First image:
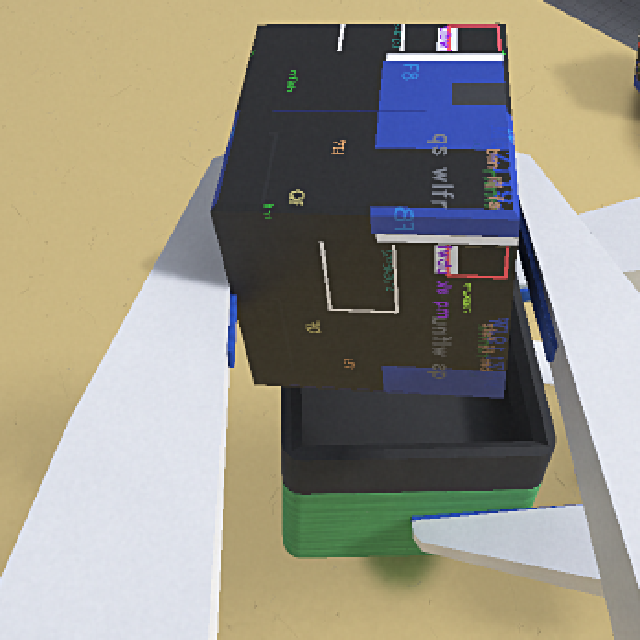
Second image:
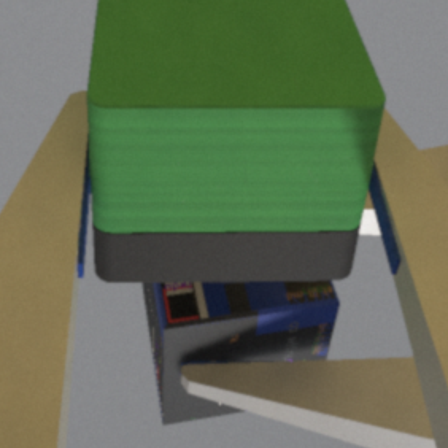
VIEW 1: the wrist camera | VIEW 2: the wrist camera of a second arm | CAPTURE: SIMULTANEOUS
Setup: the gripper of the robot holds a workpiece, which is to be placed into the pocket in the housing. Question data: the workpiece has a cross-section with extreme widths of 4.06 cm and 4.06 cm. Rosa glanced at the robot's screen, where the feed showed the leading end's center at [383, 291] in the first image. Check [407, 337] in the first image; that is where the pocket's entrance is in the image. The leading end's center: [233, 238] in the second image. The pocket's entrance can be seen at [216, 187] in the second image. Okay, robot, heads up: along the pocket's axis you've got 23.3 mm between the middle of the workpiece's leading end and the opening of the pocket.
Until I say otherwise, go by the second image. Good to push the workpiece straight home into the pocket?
No. Tilt the workpiece's back end 6 degrees toward the camera, pivoting on its leading end. Roll it 8 degrees counterclockwise, as seen from its back end. Shift the workpiece 5 mm left and 8 mm toward the camera. Then slide it straight in.

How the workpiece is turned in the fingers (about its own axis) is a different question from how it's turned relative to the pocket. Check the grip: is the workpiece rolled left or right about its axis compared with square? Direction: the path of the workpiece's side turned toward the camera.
Right
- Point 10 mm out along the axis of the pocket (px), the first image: [411, 307]
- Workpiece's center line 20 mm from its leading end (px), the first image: [378, 218]
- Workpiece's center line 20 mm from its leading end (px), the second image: [229, 286]
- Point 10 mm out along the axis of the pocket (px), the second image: [214, 220]
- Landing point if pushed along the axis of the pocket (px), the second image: [239, 166]
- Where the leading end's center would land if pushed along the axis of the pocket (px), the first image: [375, 363]

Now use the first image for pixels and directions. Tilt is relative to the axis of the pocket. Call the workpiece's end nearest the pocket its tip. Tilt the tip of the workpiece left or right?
Left

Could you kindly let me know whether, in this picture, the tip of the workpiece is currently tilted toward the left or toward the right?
The tip is tilted toward the right.
